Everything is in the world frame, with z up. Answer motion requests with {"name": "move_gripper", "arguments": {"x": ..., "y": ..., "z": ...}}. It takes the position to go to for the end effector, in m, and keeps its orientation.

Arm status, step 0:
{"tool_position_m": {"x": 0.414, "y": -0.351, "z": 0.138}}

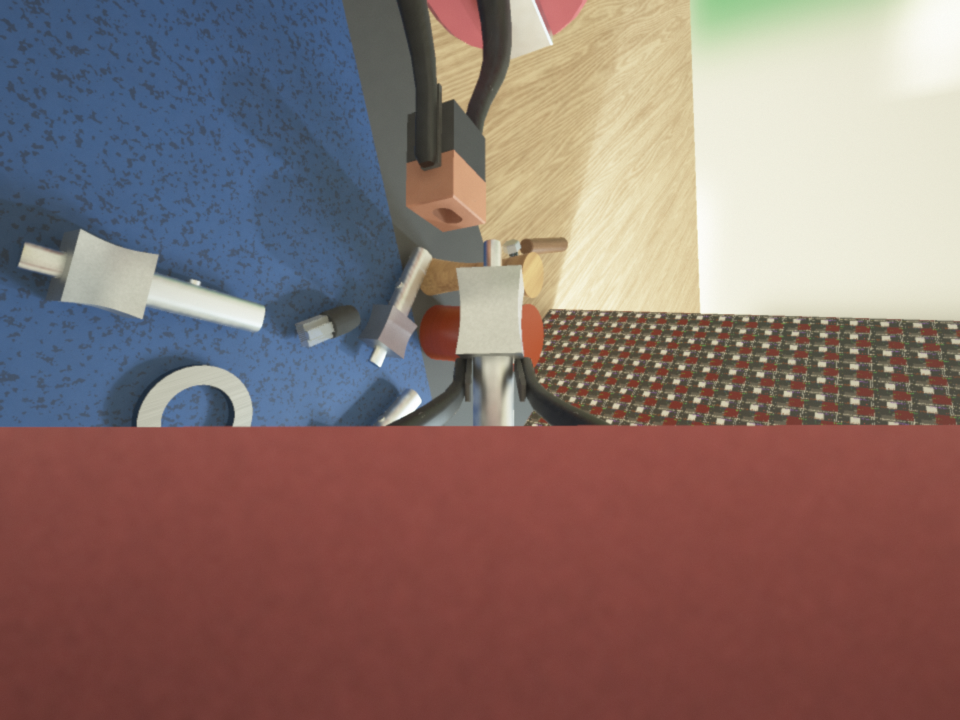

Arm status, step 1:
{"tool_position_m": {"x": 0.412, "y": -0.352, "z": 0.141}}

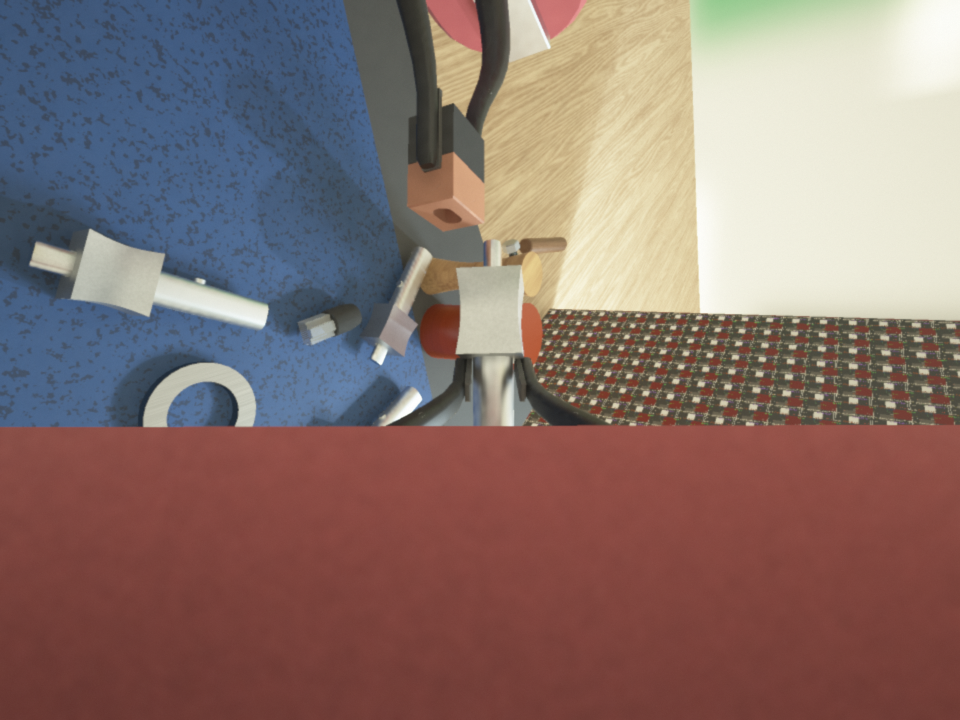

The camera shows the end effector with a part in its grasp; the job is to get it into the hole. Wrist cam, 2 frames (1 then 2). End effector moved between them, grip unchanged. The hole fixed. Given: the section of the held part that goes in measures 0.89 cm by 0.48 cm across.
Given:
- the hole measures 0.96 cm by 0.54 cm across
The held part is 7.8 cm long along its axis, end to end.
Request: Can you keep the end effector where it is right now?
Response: {"name": "move_gripper", "arguments": {"x": 0.412, "y": -0.352, "z": 0.141}}
